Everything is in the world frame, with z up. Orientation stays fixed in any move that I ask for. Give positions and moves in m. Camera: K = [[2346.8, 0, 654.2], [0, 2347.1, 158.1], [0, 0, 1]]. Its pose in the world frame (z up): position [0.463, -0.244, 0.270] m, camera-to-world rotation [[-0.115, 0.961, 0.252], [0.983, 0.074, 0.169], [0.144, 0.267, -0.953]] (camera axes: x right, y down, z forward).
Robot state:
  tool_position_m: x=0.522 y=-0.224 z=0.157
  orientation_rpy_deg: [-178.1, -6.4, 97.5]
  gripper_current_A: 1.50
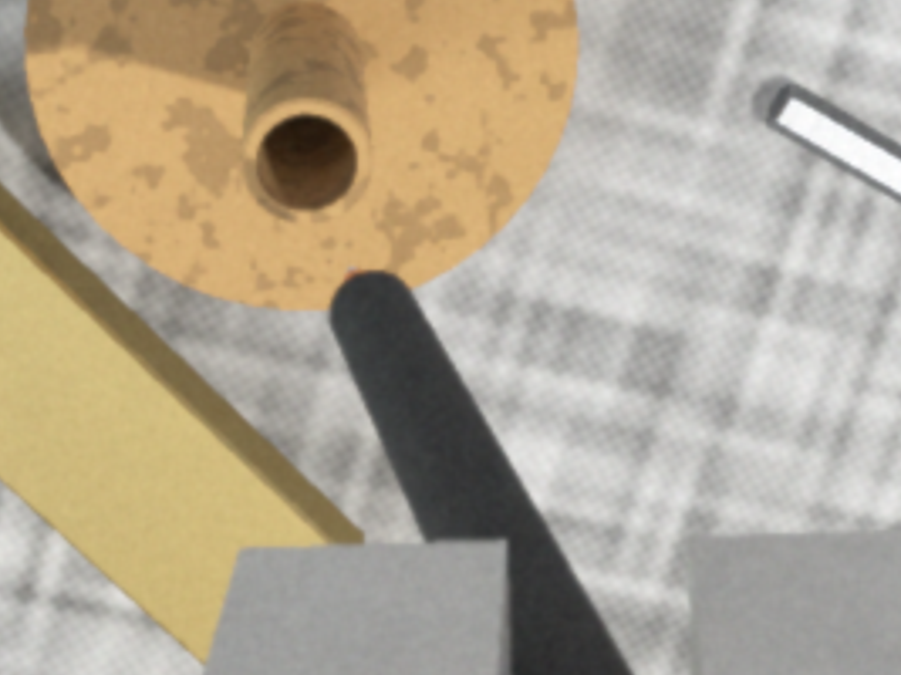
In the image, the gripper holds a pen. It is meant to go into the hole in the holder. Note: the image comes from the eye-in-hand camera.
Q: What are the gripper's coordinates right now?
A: x=0.522 y=-0.224 z=0.157

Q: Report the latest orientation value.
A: [-178.1, -6.4, 97.5]

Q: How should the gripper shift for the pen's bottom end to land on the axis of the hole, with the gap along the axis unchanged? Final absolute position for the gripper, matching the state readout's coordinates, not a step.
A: x=0.515 y=-0.228 z=0.157
